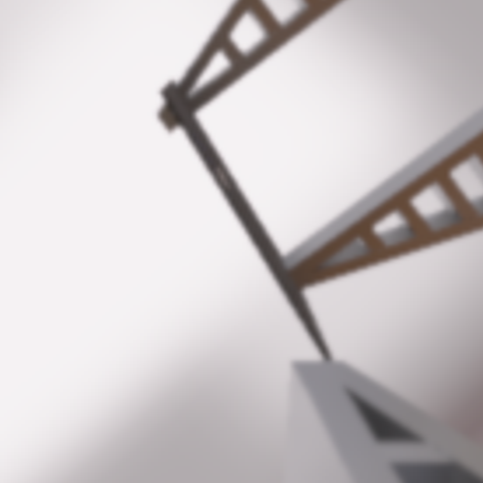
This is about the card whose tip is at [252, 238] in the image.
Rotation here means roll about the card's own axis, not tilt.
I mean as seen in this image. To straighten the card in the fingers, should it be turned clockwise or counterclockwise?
counterclockwise
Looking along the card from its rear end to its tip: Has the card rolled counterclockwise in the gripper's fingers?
yes
